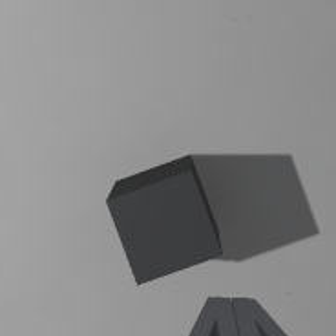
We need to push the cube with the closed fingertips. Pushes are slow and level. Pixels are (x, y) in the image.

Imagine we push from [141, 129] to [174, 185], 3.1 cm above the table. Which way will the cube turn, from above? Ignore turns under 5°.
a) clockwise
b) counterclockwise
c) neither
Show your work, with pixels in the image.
In the image, it goes mostly down.
The center of mass is at [165, 215]. Projected to the push's height, it's at [165, 221].
The push's line passes right of the center of mass.
Pushing down, right of the center of mass, turns it clockwise.
Answer: a
